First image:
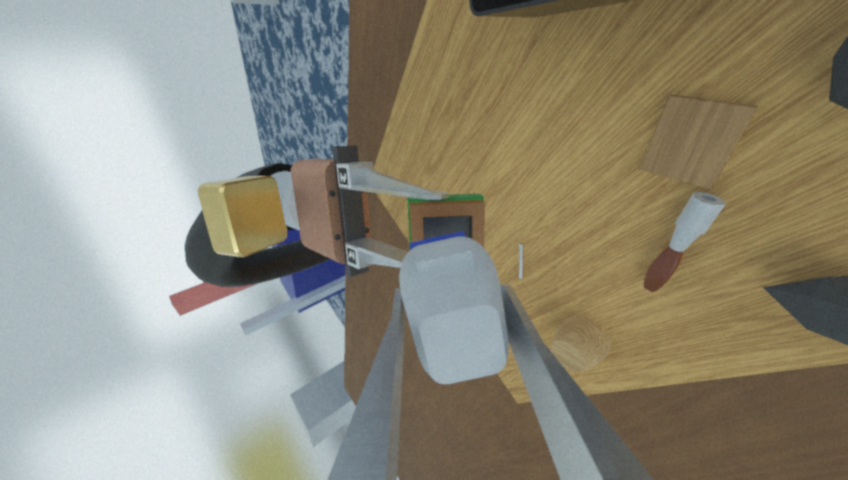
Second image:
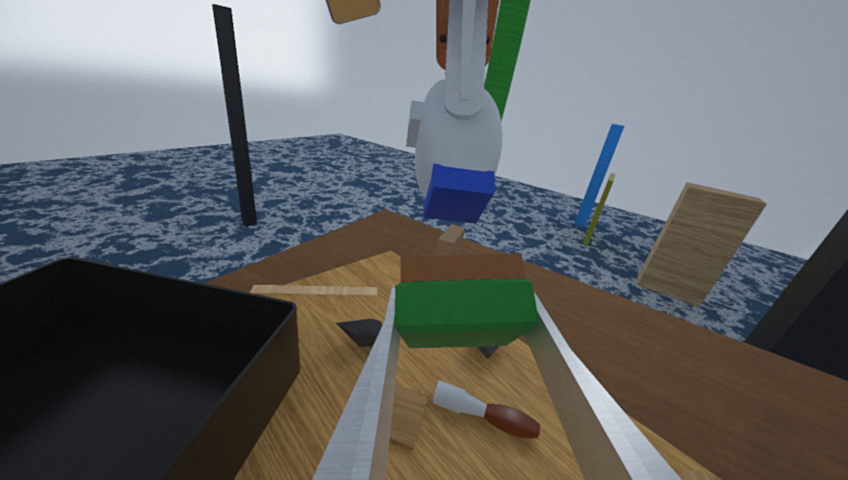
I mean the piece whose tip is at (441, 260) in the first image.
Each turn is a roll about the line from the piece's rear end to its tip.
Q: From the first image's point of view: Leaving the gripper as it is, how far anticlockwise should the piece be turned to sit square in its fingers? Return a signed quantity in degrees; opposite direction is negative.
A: -10
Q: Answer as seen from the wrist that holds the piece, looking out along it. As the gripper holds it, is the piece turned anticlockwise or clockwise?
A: anticlockwise
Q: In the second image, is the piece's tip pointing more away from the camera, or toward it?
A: toward
